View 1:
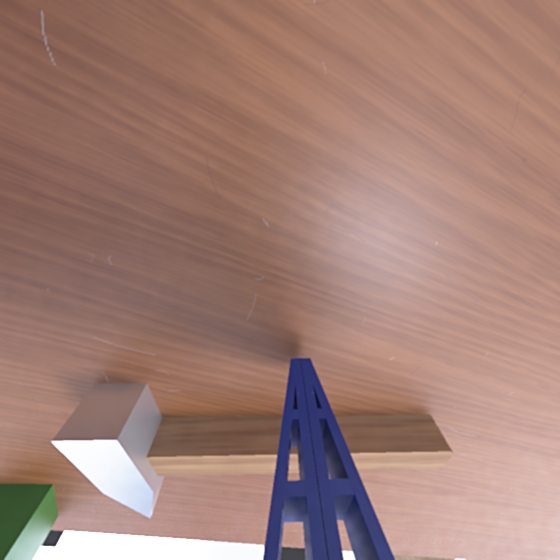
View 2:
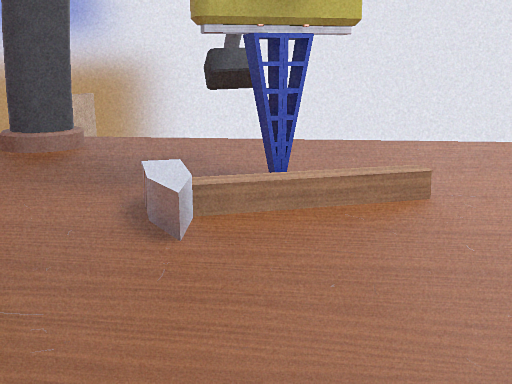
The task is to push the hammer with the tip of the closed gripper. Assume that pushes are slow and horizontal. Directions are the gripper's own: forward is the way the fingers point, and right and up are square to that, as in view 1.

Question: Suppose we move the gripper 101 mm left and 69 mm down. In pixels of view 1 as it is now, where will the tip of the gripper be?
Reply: (128, 450)

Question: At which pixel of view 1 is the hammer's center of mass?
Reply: (149, 449)

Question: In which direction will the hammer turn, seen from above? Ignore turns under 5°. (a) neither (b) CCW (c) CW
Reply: a

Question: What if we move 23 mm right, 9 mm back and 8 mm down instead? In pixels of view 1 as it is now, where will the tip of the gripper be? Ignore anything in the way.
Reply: (353, 397)
